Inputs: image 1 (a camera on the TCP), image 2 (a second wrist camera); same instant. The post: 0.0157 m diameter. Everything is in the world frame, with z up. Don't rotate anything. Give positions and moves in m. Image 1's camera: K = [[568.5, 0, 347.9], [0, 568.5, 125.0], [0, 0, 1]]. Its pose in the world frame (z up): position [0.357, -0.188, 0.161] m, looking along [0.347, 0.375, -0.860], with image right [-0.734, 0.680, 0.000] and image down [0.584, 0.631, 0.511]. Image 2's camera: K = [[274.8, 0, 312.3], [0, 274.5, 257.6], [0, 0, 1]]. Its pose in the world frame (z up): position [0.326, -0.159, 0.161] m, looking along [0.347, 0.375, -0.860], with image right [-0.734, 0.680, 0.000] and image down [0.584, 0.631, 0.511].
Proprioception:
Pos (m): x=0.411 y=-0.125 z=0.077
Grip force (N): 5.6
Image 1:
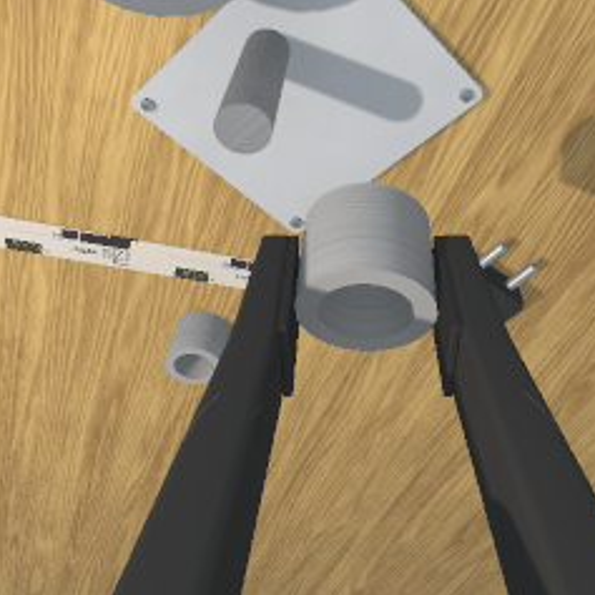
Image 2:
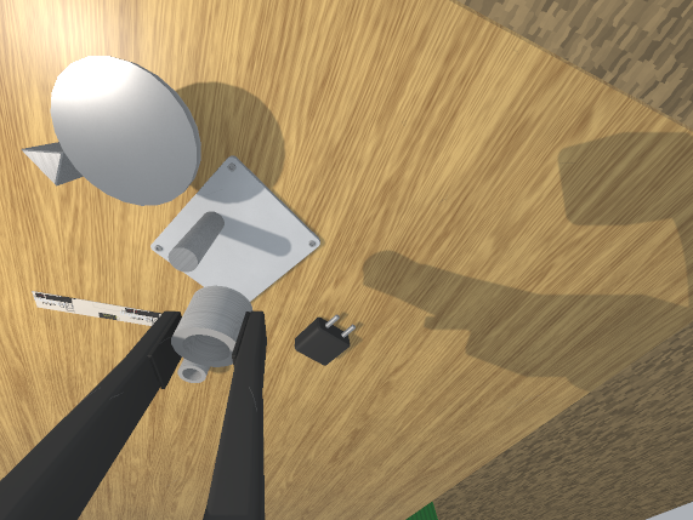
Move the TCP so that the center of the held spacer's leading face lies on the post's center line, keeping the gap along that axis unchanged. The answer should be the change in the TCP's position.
x=0.022 y=-0.023 z=0.000
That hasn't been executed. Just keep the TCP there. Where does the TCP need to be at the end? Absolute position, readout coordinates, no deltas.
x=0.411 y=-0.125 z=0.077
